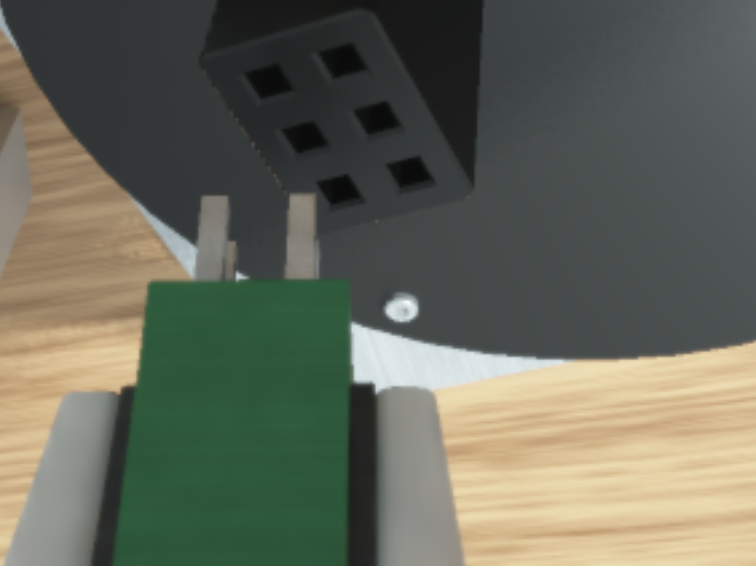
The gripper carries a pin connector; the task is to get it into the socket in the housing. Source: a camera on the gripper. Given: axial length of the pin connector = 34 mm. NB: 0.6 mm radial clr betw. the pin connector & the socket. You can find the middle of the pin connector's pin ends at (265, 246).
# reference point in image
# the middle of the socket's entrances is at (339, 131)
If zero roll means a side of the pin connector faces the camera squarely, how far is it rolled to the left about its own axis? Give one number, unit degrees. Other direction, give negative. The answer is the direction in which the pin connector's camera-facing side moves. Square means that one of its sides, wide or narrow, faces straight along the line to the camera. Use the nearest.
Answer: 6
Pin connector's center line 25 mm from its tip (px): (249, 511)

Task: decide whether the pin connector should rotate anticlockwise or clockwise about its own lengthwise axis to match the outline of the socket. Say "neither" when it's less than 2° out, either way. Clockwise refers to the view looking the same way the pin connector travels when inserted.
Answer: Anticlockwise

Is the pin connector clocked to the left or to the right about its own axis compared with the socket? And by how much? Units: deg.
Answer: Right, 25°
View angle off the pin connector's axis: 60°
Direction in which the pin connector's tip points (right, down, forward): [-0.02, -0.72, 0.69]

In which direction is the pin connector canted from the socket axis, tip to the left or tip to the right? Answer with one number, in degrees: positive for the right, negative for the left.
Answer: -7
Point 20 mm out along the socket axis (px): (312, 292)

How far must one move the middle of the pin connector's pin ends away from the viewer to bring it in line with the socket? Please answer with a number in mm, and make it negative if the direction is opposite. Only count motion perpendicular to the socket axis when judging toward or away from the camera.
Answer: -6.9
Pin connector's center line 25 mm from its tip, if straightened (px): (215, 484)
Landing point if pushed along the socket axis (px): (281, 169)
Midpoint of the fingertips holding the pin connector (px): (253, 421)

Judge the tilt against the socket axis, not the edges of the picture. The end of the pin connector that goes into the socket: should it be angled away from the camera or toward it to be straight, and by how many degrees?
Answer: Away from the camera, 10°
